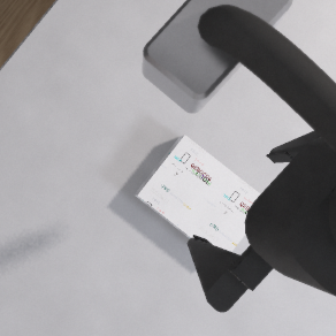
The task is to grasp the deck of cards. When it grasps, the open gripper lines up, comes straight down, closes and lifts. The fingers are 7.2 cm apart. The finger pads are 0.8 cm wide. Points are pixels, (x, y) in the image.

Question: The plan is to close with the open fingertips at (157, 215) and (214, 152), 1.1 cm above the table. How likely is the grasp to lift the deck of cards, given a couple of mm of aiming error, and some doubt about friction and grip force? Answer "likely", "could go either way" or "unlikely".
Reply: likely
